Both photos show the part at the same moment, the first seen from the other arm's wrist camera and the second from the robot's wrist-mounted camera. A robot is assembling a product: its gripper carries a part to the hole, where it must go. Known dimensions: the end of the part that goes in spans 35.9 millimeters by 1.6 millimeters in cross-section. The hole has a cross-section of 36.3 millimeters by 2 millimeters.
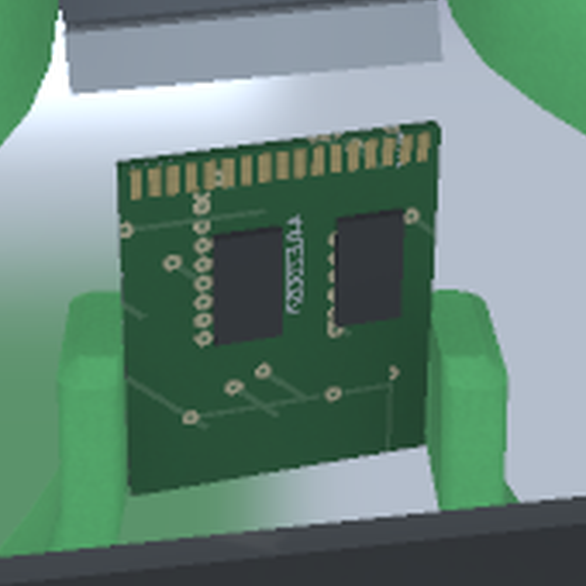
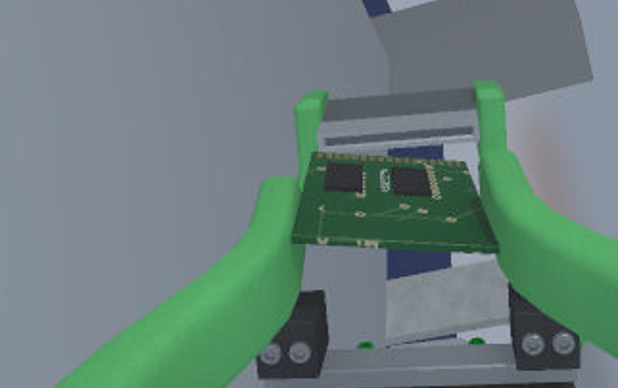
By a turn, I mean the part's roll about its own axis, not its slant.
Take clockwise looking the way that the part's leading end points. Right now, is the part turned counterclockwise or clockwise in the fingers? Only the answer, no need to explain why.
clockwise
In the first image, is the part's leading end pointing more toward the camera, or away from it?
toward
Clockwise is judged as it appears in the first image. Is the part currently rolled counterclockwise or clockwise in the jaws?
counterclockwise
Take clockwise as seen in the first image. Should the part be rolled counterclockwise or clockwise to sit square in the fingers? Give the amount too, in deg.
clockwise, 11 degrees
